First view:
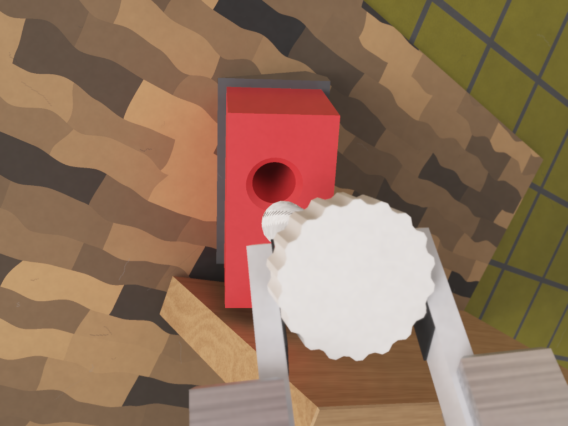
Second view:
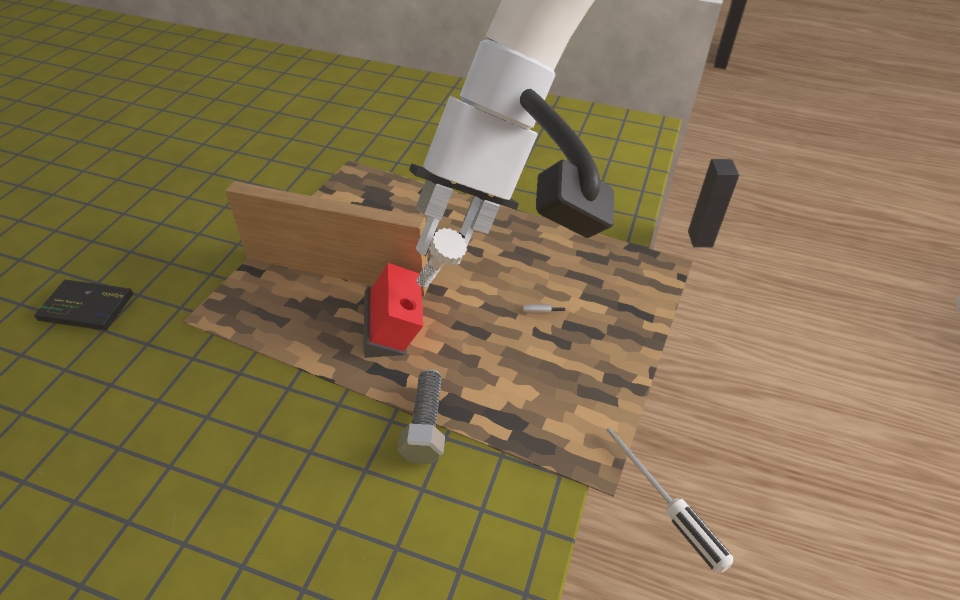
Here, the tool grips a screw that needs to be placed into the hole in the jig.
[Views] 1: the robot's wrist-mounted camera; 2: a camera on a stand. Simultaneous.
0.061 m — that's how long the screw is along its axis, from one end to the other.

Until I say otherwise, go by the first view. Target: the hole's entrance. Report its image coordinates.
(274, 185)
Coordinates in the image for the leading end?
(282, 222)
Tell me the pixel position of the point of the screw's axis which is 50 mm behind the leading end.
(339, 267)
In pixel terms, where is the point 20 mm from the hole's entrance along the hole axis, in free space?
(280, 209)
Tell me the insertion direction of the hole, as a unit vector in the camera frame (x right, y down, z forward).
[-0.09, -0.38, 0.92]
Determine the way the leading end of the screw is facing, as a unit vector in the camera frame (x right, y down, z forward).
[-0.22, -0.15, 0.96]
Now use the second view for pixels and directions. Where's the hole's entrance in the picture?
(407, 302)
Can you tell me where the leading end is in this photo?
(422, 281)
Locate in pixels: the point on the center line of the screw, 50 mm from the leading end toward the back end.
(445, 250)
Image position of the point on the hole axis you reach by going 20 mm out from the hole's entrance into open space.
(418, 288)
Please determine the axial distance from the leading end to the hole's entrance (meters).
0.0289 m
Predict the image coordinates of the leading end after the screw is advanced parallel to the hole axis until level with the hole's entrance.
(407, 302)
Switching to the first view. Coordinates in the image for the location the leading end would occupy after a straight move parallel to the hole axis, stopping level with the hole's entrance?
(274, 185)
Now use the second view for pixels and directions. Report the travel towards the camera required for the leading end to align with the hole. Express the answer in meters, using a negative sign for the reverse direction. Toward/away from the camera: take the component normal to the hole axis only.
0.0001
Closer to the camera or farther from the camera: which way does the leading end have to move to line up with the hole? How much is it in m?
closer, 0.0001 m
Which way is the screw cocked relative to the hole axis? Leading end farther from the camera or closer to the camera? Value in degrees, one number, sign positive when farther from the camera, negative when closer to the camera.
15.0
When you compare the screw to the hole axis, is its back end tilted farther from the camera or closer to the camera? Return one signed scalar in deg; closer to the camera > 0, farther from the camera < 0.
15.0
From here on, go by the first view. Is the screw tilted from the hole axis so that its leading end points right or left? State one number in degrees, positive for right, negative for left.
-9.9
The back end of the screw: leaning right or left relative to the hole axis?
right
